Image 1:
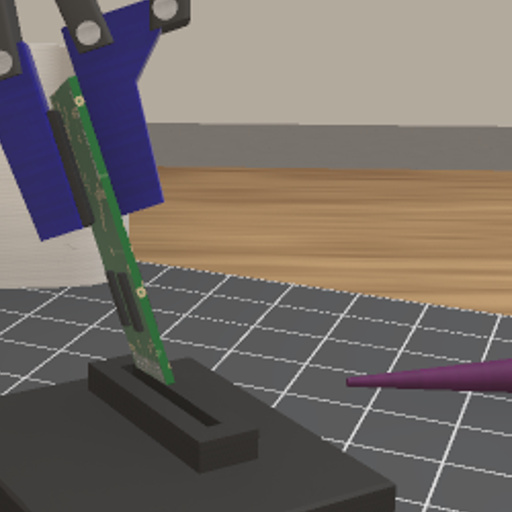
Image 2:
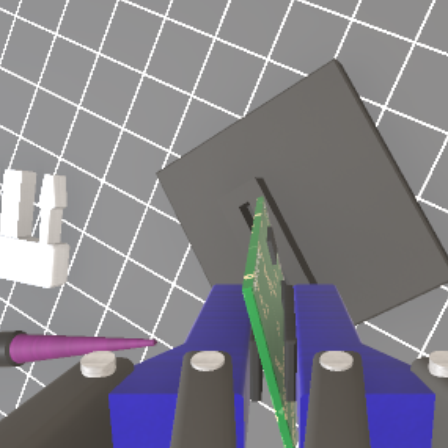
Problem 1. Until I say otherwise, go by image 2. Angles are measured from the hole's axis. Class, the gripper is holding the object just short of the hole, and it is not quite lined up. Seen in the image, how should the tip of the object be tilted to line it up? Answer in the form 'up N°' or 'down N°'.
down 18°
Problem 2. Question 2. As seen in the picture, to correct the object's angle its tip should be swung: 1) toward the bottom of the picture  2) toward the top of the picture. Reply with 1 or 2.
1
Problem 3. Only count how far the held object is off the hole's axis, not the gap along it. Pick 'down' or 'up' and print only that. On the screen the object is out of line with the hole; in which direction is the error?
up
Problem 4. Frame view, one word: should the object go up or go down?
down
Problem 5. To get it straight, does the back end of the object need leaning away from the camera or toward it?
Away from the camera
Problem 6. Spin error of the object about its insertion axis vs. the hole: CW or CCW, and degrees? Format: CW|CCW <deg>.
CW 18
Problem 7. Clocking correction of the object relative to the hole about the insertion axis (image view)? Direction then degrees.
CCW 18 deg
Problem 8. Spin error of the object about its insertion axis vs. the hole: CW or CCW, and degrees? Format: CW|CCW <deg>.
CW 18
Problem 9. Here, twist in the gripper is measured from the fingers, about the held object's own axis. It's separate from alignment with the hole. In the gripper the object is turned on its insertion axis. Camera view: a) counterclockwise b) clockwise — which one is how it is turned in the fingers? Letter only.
a
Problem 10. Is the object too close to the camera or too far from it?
Too close
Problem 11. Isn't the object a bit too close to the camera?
Yes
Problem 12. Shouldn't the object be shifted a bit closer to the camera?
No
